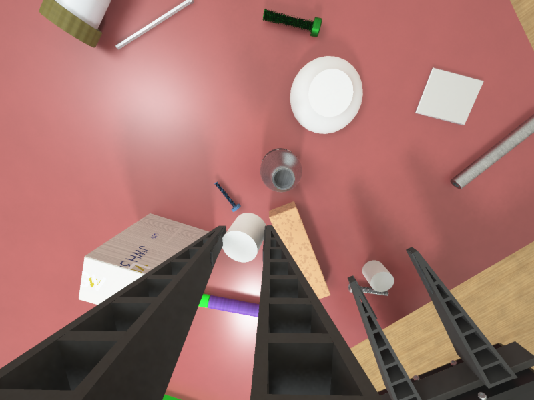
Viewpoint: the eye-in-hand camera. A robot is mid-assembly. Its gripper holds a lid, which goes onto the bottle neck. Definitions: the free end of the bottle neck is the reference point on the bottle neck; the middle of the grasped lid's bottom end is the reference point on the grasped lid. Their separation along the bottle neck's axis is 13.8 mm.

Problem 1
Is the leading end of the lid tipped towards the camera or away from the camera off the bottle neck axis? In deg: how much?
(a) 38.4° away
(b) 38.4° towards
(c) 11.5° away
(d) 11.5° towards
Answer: d

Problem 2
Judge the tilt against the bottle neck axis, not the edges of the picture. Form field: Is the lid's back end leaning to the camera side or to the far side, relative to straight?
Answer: The back end leans 11.5° to the far side.

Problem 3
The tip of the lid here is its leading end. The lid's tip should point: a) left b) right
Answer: a

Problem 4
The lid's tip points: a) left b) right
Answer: b

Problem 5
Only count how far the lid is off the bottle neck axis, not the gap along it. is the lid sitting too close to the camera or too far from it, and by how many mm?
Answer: too far from the camera, 30.4 mm

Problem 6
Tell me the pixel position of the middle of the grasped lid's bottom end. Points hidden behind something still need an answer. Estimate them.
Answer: [250, 227]

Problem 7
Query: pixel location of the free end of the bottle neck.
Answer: [283, 179]

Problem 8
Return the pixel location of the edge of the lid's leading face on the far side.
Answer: [251, 241]

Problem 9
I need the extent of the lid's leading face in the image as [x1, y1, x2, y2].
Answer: [235, 212, 266, 241]

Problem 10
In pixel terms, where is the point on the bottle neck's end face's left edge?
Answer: [272, 178]

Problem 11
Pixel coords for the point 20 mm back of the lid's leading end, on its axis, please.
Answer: [240, 245]

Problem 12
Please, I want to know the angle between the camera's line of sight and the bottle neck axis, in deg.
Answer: 10.8°

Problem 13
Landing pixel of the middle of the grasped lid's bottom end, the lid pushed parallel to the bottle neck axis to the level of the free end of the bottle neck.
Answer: [252, 220]

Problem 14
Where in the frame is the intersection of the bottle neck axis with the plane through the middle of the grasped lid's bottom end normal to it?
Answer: [284, 183]
